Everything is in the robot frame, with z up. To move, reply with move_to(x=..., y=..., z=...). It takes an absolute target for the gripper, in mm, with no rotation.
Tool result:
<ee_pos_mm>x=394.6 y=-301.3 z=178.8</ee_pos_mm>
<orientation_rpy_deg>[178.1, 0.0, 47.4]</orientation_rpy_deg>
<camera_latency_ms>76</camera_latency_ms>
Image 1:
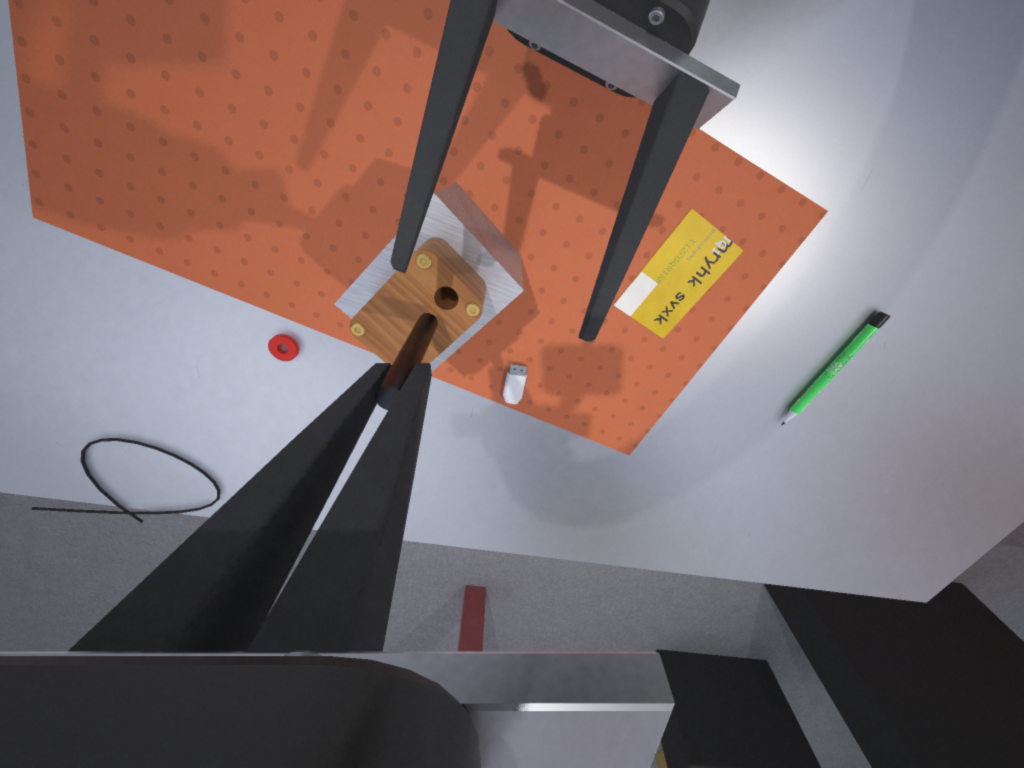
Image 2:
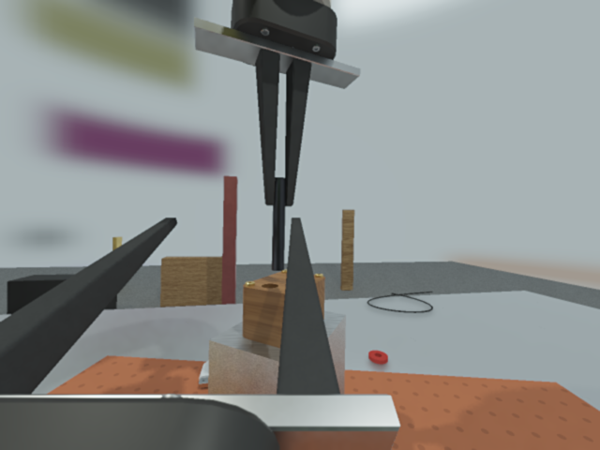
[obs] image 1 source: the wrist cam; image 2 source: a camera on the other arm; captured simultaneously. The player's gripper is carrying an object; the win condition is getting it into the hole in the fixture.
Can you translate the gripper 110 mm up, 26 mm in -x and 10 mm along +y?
move_to(x=368.6, y=-291.3, z=288.8)
